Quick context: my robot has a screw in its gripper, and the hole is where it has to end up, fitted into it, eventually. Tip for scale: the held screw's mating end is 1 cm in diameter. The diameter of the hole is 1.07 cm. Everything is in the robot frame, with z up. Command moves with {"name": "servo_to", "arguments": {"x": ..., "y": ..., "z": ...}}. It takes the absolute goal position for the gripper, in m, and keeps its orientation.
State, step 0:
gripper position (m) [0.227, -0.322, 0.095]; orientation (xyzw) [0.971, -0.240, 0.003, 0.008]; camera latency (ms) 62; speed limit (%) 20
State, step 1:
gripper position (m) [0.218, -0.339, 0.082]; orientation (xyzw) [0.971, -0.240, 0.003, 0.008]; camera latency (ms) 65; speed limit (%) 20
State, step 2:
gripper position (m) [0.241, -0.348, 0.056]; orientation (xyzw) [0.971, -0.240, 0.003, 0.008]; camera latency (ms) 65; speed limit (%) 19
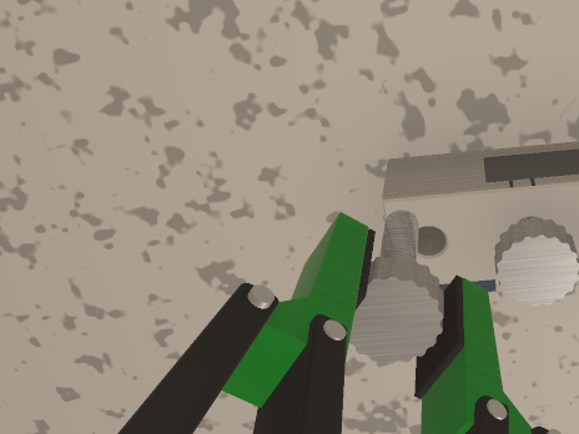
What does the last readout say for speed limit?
19%
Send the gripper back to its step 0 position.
{"name": "servo_to", "arguments": {"x": 0.227, "y": -0.322, "z": 0.095}}
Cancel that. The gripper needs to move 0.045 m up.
{"name": "servo_to", "arguments": {"x": 0.241, "y": -0.348, "z": 0.101}}
